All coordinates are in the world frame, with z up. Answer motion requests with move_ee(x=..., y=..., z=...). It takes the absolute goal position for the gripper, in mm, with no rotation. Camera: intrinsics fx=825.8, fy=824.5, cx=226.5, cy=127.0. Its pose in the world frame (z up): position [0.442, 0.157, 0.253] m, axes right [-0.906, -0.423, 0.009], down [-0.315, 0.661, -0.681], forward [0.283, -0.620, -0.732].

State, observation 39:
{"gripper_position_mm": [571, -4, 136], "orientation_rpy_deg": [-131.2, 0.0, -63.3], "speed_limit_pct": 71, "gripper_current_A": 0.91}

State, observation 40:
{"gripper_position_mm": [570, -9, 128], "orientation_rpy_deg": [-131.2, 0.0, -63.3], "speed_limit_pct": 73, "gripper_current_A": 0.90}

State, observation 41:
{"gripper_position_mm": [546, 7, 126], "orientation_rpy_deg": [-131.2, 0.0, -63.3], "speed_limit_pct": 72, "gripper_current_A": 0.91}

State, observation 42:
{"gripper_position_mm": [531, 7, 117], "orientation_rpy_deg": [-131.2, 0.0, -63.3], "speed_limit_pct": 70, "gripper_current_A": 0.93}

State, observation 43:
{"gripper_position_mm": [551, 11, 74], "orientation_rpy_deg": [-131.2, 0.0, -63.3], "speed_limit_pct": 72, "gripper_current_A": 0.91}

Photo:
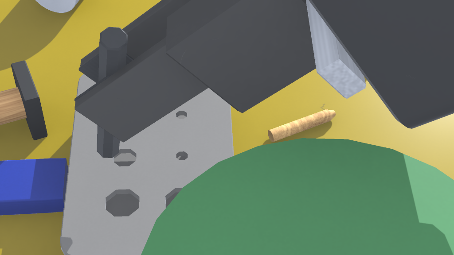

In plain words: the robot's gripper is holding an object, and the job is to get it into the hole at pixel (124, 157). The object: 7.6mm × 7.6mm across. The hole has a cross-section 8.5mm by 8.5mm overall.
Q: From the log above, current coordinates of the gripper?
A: [551, 11, 74]
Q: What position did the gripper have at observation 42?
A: [531, 7, 117]
